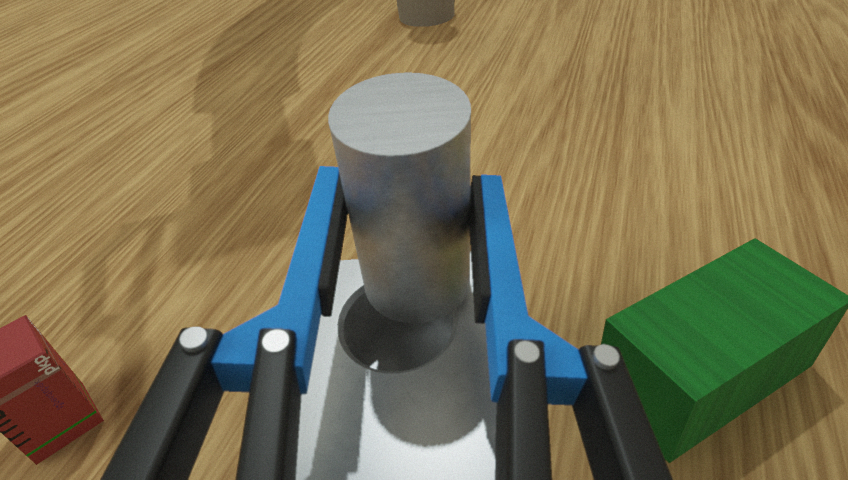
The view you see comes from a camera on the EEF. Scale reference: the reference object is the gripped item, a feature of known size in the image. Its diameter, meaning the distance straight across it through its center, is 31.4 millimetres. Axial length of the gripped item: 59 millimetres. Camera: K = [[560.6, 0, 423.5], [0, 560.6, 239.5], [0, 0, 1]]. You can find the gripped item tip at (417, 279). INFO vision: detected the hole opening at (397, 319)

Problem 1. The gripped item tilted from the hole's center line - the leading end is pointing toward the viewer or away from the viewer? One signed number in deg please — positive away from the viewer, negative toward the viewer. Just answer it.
1.1

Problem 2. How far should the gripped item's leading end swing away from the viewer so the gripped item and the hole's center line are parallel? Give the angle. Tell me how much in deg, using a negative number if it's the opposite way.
-1.1

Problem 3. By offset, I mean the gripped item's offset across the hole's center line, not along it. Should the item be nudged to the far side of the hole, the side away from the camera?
No

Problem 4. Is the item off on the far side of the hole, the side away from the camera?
Yes

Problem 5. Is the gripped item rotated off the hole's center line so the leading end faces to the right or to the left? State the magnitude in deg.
left, 1.1 deg

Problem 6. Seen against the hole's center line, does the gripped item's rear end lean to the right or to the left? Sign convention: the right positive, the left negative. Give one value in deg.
1.1

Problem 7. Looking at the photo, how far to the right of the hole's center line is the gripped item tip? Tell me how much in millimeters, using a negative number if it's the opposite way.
7

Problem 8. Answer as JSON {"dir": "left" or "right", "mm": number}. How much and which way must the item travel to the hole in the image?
{"dir": "left", "mm": 7}

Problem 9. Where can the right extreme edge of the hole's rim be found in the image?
(452, 310)

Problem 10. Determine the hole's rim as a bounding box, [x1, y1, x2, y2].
[342, 277, 452, 368]

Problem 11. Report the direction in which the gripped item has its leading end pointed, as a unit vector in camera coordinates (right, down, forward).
[0.06, 0.68, 0.73]

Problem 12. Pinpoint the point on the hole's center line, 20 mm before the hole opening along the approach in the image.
(388, 274)

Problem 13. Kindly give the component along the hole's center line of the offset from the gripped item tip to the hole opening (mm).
2 mm

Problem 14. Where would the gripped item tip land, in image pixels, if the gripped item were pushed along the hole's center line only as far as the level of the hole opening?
(417, 284)

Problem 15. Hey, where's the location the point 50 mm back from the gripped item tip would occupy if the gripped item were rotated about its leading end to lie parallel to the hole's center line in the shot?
(398, 142)
